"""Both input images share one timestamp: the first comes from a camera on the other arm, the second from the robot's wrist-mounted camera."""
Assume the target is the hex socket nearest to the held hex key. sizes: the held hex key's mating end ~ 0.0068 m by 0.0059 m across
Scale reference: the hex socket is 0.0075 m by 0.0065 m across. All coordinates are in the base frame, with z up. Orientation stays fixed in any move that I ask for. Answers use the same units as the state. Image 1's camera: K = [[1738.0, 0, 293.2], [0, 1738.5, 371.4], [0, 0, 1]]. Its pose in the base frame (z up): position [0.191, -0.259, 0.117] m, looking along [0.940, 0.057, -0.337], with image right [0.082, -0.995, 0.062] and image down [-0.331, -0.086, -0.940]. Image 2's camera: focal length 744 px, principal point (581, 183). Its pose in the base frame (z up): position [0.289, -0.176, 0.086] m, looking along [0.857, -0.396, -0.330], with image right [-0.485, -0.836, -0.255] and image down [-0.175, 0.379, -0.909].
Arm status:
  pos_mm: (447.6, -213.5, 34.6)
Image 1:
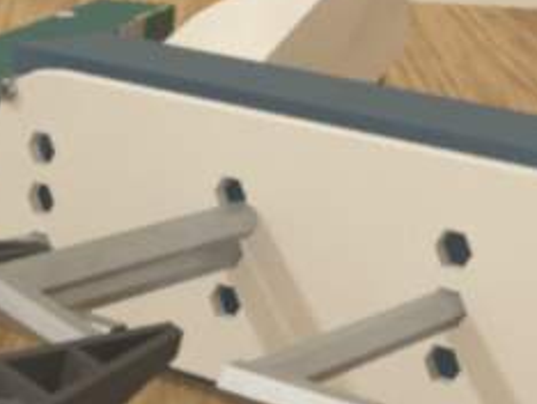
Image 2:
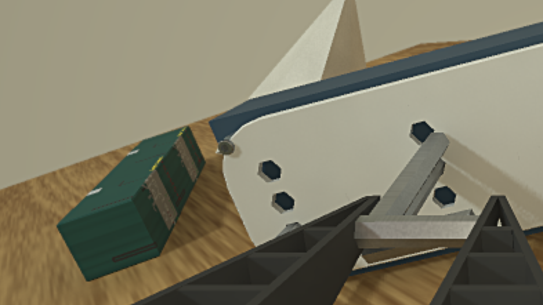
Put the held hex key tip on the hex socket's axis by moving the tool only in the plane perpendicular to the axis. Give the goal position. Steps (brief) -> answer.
Now at (447.6, -213.5, 34.6)
Move by (2.0, 3.3, 3.5)
x: 447.6 + 2.0 = 449.6
y: -213.5 + 3.3 = -210.2
z: 34.6 + 3.5 = 38.1
Answer: (449.6, -210.2, 38.1)

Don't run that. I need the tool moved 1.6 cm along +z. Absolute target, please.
(447.6, -213.5, 50.6)
